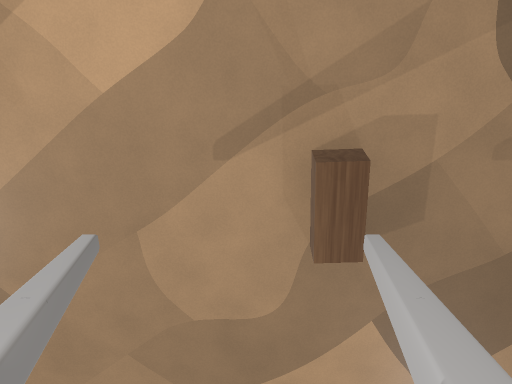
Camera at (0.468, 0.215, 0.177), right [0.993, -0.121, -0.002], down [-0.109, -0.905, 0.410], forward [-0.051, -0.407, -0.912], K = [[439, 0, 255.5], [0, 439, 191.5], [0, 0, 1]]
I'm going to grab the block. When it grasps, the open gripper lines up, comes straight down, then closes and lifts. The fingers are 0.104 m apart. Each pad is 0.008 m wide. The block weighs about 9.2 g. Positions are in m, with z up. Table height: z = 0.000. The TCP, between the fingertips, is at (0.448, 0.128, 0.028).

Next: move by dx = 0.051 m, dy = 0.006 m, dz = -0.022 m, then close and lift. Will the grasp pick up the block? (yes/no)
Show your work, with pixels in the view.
Open fingertips: (227, 189) and (471, 189)
Their height above the table: 0.006 m
Way in: clear.
The fingers overlap it by 0.009 m from their tips.
Width at the pads: 0.021 m
Once gripped, the pads press on it head-on.
Weight: about 9.2 g
Center of mass: (337, 206), 0.008 m horizontally from the middle of where it's gripped
The pads can hold that.
Answer: yes
